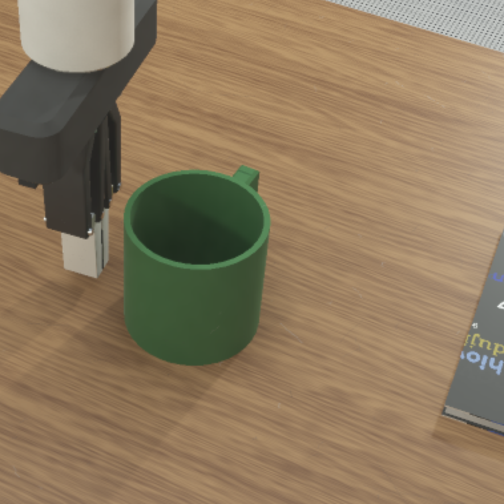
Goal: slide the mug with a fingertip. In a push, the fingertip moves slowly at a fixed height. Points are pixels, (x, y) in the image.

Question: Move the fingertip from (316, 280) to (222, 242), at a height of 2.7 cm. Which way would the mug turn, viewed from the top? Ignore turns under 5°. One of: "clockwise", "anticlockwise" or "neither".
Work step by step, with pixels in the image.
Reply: In the image, it goes mostly left.
The center of mass is at (198, 269). Projected to the push's height, it's at (198, 275).
The push's line passes above the center of mass.
Pushing left, above the center of mass, turns it counterclockwise.
Answer: anticlockwise
